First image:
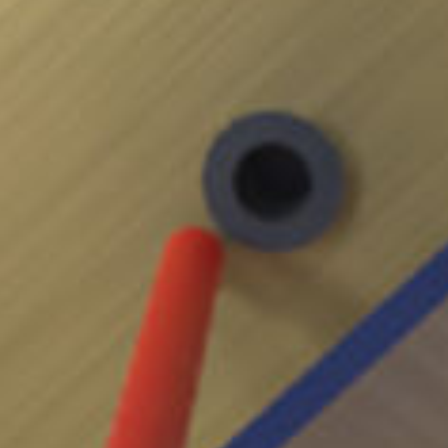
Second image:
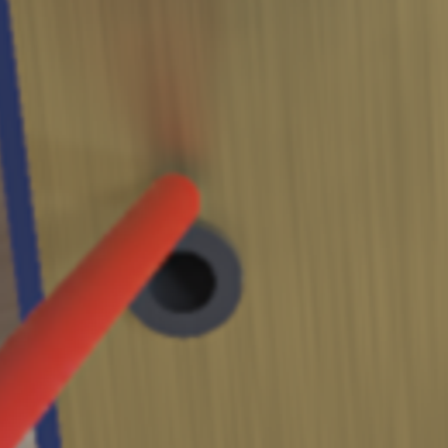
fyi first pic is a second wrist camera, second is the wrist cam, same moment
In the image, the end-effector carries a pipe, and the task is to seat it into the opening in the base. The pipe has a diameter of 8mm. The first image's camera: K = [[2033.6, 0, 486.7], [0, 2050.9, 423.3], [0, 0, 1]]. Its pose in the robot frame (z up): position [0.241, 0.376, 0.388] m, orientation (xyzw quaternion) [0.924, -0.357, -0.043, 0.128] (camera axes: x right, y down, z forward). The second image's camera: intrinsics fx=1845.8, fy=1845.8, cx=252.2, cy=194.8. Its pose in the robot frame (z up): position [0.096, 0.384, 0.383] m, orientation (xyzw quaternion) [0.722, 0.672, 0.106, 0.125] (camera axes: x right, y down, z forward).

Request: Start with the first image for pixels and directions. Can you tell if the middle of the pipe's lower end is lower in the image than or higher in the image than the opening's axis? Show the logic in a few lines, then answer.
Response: Tip at x=194, y=256, opening at x=272, y=182
Gap along the axis ≈ 2.3 mm
Pushed straight in, it lands at x=196, y=252
Its miss has a component of 70.2 px down in the image
Scale that way ≈ 7.68 px/mm
Offset = 70.2 / 7.68 = 9.1 mm
Answer: Lower
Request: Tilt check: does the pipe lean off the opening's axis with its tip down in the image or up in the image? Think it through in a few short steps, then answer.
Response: Tip at x=194, y=256
50 mm back along its center line: x=152, y=422
If it were straight, that would be at x=134, y=345
The difference has a component of 78.1 px down in the image
At about 9.17 px/mm, that's 78.1 / 9.17 = 8.5 mm
Its back end leans asin(8.5 / 50) = 10° that way, so its tip points up in the image
Answer: Up
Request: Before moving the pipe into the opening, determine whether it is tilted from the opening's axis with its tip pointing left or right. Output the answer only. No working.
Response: Left
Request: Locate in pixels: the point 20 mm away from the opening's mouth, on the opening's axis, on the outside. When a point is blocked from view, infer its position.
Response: x=257, y=208
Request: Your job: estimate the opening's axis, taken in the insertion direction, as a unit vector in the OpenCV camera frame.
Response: [-0.01, -0.27, 0.96]
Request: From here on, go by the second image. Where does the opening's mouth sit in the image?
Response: x=182, y=282
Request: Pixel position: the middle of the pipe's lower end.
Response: x=173, y=200
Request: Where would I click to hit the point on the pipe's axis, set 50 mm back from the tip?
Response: x=87, y=301
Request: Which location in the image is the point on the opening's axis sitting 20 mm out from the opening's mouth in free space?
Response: x=174, y=334
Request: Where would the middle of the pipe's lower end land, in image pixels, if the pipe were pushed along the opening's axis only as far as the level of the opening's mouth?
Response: x=174, y=195
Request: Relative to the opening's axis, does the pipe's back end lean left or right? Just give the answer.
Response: Left
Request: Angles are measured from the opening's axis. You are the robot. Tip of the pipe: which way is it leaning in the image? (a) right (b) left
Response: a
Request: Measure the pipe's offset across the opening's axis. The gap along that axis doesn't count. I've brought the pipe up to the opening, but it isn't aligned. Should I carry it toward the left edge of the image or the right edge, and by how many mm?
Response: The right edge, 3.1 mm
